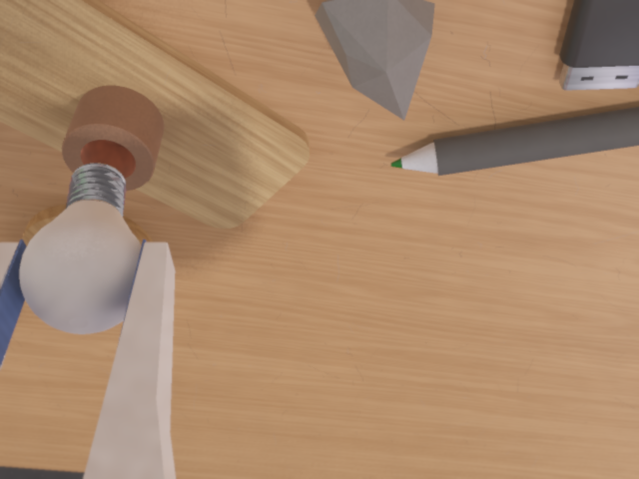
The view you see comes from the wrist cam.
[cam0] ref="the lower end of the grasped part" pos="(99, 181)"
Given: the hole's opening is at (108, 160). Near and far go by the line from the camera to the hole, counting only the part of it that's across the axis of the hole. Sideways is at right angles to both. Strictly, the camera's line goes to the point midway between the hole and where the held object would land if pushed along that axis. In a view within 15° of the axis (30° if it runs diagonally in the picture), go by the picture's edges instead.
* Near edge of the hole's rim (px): (114, 141)
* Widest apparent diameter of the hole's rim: 57 px
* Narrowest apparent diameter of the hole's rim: 38 px
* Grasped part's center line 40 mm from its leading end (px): (81, 306)
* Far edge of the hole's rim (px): (102, 178)
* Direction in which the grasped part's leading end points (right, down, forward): [-0.12, -0.75, 0.65]
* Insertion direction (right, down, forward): [0.00, -0.76, 0.66]
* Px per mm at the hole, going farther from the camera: 2.6
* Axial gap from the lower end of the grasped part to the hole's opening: 10 mm
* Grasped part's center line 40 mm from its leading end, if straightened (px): (58, 307)

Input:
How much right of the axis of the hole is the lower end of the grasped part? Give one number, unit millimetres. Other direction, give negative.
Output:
-1

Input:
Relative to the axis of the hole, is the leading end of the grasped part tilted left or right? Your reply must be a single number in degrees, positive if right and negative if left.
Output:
-6

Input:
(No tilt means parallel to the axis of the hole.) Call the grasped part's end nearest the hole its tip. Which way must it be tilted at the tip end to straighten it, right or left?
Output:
right

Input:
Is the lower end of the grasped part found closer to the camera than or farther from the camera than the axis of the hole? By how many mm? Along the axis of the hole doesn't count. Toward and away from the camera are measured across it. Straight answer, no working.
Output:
Closer, 1 mm

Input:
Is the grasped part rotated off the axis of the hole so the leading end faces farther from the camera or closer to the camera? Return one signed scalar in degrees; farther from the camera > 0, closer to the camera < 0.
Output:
3

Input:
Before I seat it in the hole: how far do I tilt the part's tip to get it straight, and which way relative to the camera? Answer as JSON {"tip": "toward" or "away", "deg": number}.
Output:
{"tip": "toward", "deg": 3}
